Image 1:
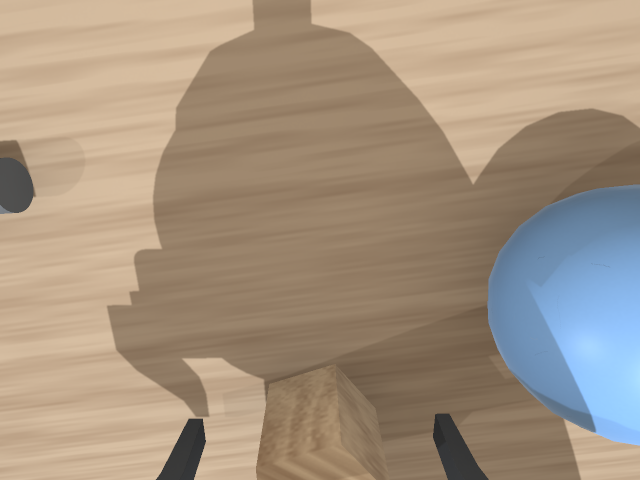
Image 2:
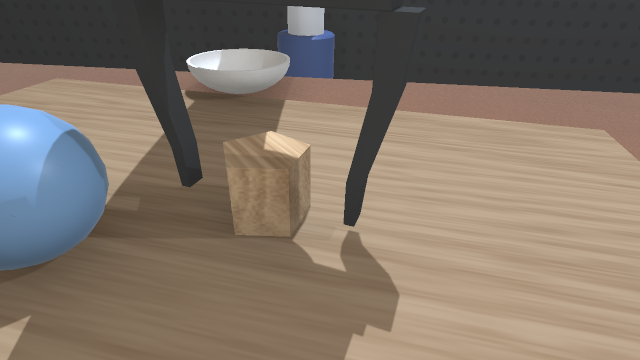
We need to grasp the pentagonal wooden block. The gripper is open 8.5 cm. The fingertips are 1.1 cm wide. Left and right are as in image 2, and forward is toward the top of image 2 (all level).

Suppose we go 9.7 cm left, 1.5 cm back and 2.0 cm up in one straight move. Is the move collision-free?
No.
